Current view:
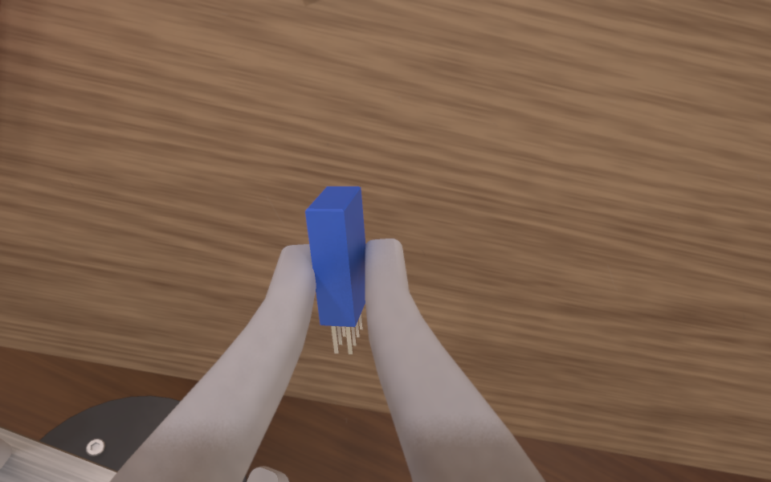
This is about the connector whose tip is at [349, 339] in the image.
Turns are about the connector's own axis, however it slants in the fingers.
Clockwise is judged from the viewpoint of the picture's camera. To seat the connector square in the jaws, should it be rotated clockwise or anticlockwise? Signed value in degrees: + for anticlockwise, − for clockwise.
13
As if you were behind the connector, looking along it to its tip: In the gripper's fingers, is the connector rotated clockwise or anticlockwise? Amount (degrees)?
Clockwise, 13 deg
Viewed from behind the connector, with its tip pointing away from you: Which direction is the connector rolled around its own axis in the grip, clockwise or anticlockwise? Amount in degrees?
Clockwise, 13 deg
